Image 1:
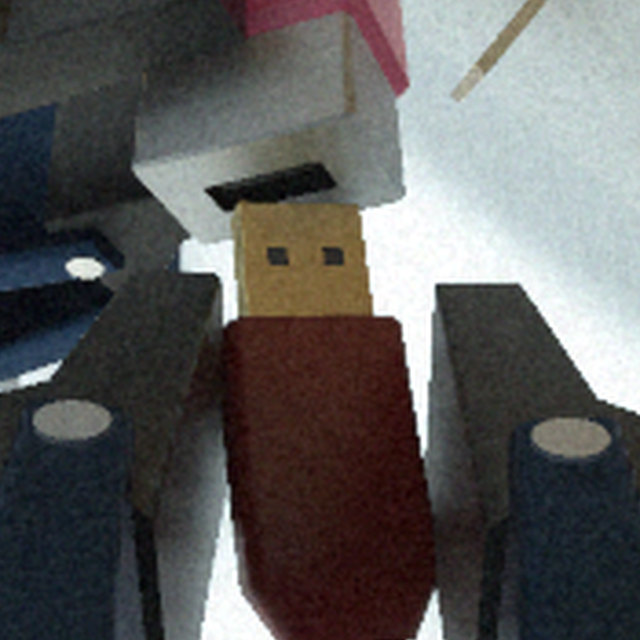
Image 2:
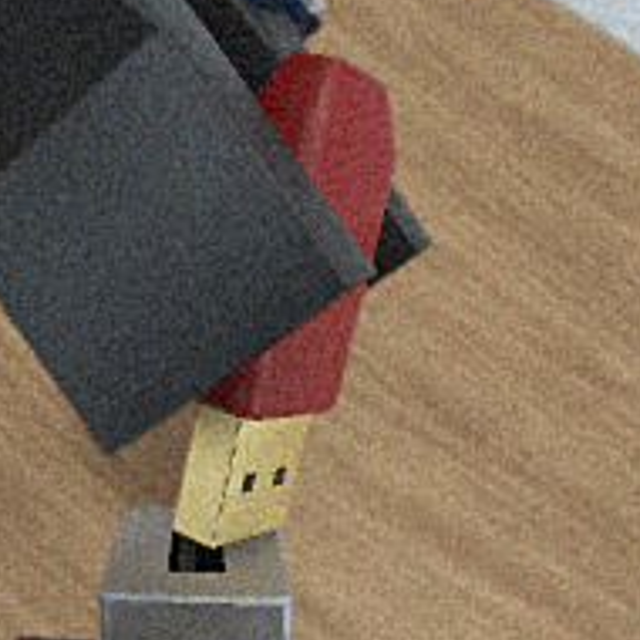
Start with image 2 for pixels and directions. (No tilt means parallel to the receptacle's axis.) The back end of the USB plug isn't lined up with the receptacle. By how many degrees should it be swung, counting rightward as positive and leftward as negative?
-11.2°
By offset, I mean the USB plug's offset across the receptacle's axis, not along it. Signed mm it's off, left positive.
-3 mm
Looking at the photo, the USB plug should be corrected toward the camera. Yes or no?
Yes
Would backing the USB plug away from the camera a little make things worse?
Yes
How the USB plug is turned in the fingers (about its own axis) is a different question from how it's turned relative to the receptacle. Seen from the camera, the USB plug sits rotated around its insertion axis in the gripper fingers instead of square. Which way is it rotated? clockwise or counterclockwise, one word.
clockwise
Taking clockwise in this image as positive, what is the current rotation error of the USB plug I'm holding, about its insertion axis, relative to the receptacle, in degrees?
+35.1°
